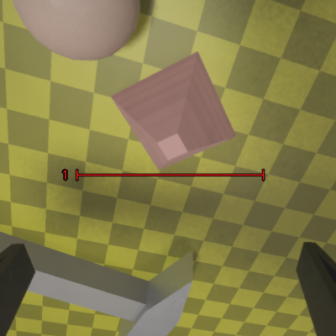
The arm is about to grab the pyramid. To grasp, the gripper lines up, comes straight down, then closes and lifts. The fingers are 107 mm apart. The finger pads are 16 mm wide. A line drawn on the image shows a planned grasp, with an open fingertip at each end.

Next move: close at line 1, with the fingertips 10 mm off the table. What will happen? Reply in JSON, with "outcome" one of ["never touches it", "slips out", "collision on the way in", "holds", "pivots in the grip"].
{"outcome": "slips out"}
